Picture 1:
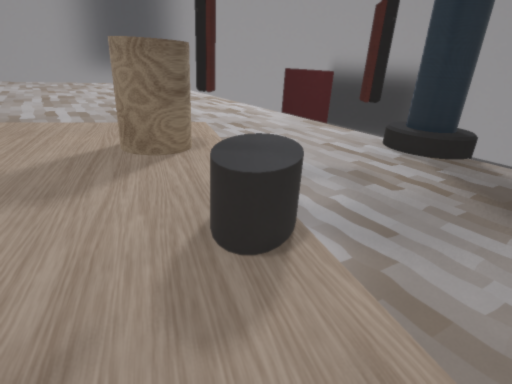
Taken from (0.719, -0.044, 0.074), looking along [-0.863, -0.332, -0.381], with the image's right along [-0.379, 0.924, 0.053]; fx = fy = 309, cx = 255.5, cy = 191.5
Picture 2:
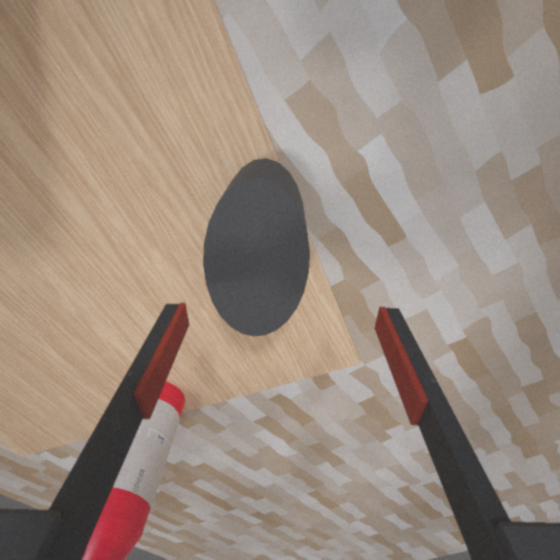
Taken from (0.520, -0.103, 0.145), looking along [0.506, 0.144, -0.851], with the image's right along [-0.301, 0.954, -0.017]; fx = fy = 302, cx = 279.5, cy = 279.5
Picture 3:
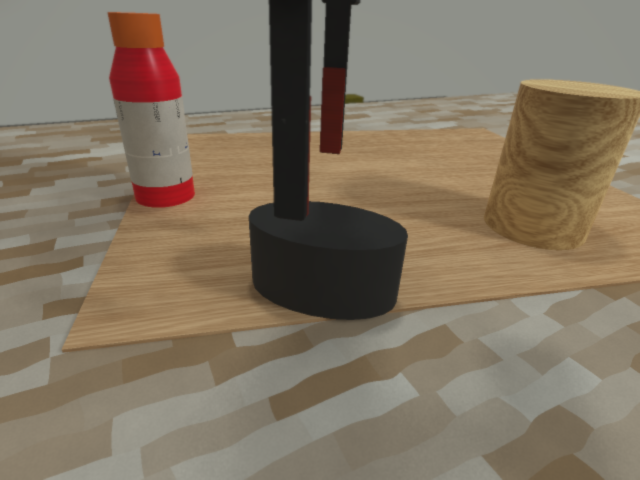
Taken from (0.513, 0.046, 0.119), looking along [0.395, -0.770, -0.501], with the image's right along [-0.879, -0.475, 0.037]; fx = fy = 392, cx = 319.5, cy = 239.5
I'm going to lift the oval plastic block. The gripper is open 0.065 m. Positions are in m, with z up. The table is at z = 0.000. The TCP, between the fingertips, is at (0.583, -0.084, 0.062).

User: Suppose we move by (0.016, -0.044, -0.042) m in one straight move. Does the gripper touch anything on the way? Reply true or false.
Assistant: true

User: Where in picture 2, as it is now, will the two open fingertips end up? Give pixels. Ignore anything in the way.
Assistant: (115, 261) and (253, 264)

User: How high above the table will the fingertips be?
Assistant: 0.020 m

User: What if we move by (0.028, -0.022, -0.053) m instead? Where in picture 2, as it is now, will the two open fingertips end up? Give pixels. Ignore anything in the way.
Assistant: (166, 281) and (289, 283)

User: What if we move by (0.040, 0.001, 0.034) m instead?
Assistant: (143, 473) and (347, 477)
